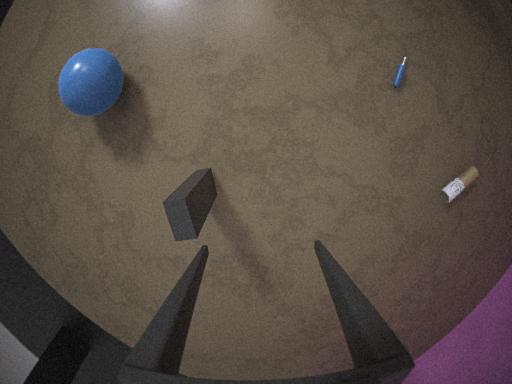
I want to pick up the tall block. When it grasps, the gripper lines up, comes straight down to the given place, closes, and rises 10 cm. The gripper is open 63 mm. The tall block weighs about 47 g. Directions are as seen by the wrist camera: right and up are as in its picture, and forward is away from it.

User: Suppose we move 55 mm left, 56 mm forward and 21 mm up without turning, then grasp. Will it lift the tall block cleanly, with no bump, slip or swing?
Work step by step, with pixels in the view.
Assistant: Open fingertips: (160, 206) and (231, 204)
Their height above the table: 64 mm
Way in: clear.
The fingers overlap it by 34 mm from their tips.
Width at the pads: 18 mm
Once gripped, the pads press on it about 5° from head-on.
Weight: about 47 g
Center of mass: (195, 197), 2 mm horizontally from the middle of where it's gripped
The pads can hold that.
Answer: Yes

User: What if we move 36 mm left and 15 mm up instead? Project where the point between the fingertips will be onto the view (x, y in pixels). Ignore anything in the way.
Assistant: (199, 221)

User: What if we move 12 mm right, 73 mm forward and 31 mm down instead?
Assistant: (272, 261)

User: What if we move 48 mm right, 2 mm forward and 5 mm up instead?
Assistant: (339, 236)

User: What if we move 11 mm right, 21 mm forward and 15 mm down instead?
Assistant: (276, 261)

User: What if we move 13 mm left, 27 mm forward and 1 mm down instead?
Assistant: (241, 240)

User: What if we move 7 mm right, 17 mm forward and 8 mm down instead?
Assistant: (271, 253)

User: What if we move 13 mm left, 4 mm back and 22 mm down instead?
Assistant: (238, 284)
